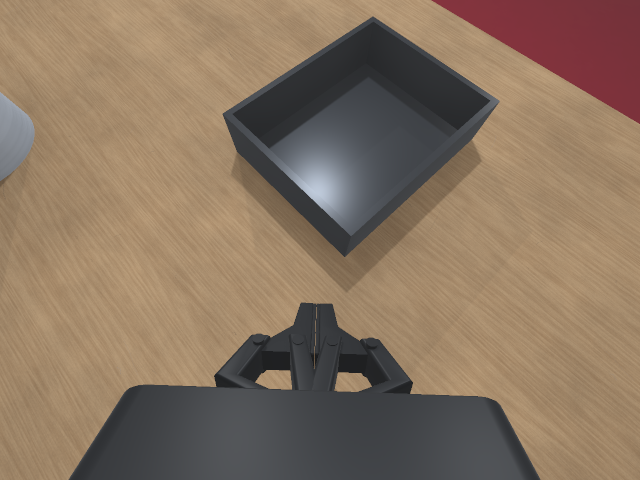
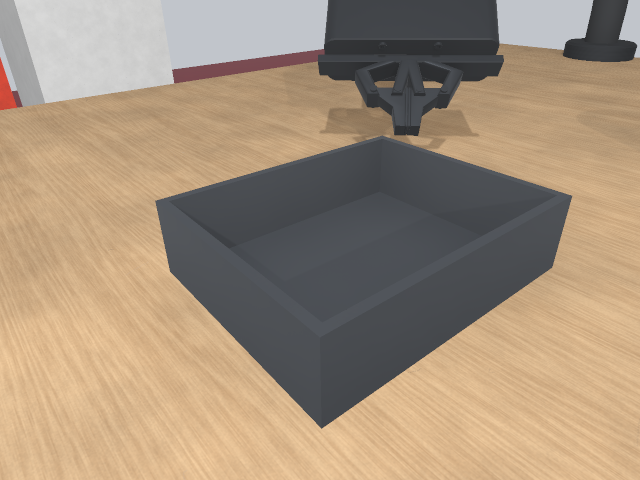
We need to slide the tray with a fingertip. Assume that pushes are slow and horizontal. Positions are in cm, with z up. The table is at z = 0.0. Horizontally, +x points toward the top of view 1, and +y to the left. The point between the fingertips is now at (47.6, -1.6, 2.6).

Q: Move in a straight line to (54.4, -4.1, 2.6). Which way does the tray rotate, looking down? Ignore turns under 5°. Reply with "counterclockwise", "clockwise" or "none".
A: counterclockwise
